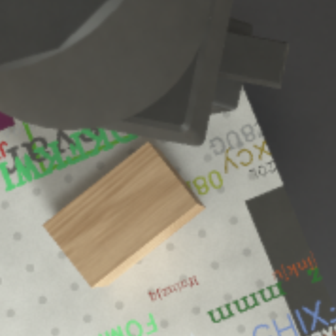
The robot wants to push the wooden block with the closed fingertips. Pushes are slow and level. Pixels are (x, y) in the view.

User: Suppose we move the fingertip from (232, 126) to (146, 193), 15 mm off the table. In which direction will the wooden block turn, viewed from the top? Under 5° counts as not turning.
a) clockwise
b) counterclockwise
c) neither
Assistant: c
